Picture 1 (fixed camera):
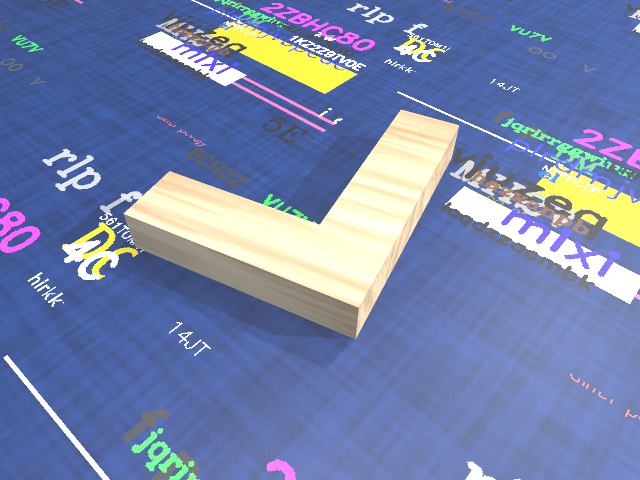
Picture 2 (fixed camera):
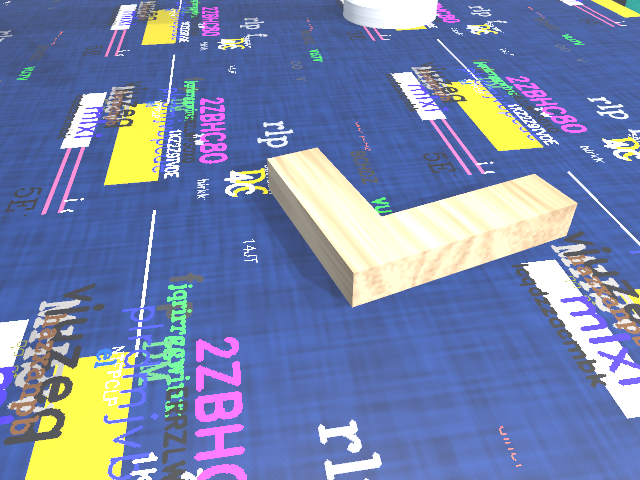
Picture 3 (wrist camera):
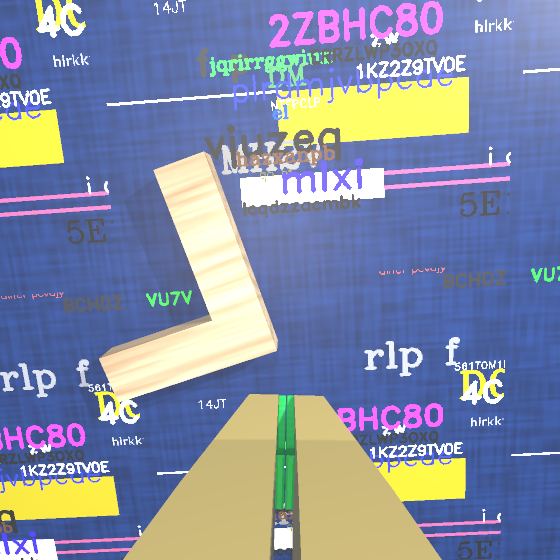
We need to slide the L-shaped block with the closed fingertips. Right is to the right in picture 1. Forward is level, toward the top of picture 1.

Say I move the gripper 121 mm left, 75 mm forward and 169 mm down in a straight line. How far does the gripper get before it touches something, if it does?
About 215 mm
